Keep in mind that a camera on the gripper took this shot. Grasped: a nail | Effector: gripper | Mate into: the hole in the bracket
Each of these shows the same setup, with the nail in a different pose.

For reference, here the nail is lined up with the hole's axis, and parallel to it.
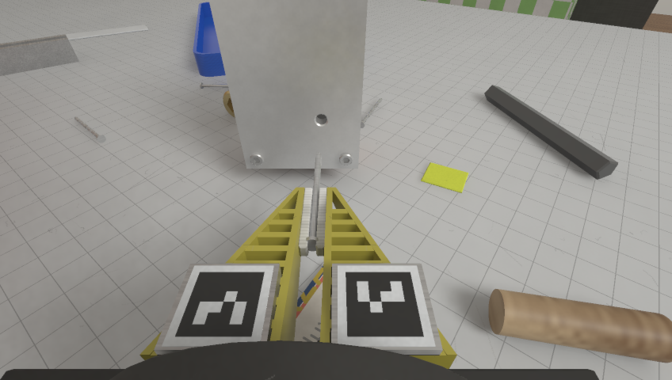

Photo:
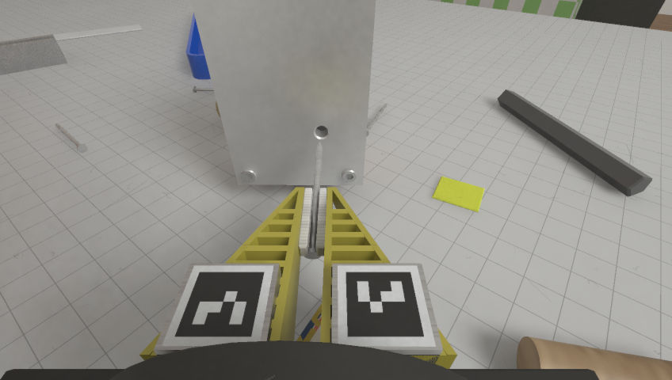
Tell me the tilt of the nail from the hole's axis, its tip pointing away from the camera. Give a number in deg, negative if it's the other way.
-13
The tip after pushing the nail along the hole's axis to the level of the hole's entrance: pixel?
[320, 131]
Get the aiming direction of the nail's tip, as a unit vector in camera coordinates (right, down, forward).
[0.02, -0.80, 0.60]
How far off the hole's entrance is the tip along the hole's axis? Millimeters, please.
6.7 mm

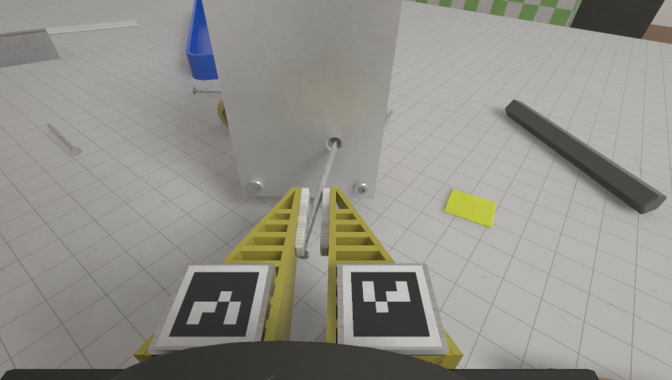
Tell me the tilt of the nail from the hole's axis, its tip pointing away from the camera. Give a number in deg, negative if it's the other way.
-15
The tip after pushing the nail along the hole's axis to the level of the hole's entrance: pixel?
[336, 140]
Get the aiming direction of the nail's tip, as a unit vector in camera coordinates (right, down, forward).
[0.23, -0.80, 0.55]
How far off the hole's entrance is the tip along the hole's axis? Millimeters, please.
0.2 mm
